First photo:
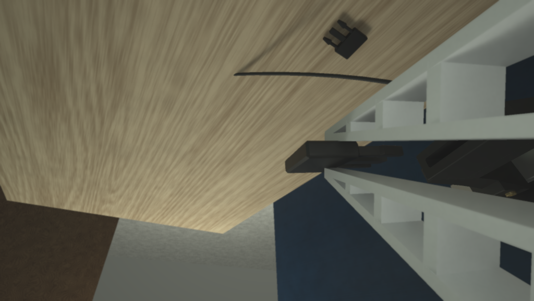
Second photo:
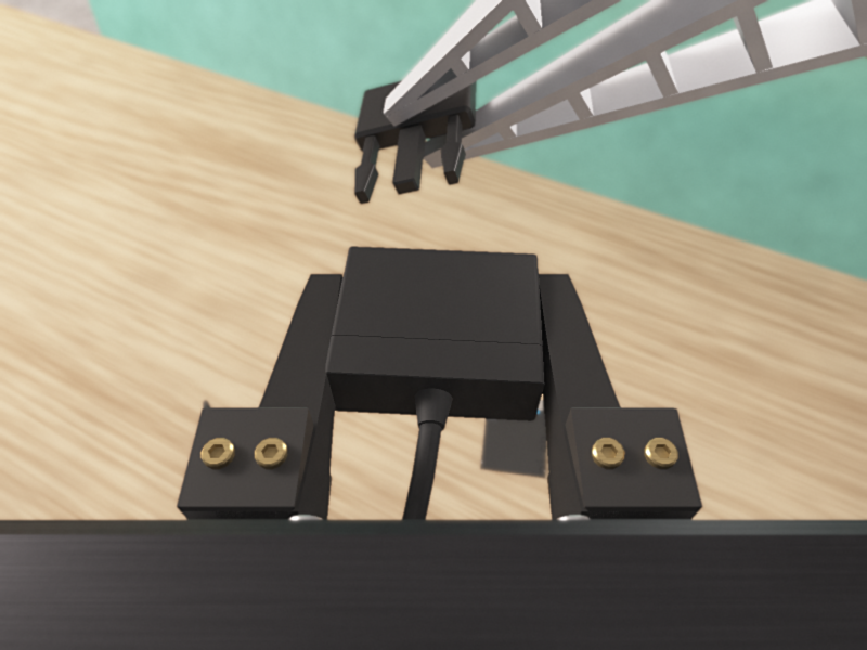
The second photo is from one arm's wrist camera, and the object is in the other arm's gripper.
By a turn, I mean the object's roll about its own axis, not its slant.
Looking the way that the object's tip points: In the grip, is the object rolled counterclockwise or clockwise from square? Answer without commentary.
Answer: Counterclockwise
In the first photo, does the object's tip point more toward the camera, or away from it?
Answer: Away
